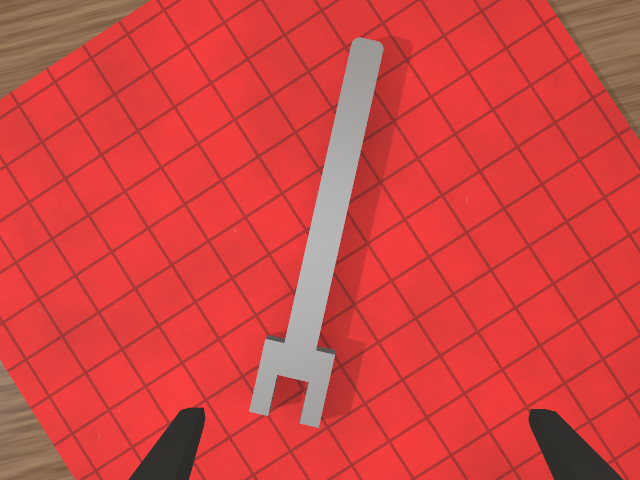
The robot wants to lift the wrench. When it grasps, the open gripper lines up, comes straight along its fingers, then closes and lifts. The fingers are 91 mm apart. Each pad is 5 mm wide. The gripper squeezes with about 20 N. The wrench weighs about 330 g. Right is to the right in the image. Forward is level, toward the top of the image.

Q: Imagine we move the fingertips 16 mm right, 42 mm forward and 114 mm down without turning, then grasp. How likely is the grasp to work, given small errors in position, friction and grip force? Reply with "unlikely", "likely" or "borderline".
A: likely
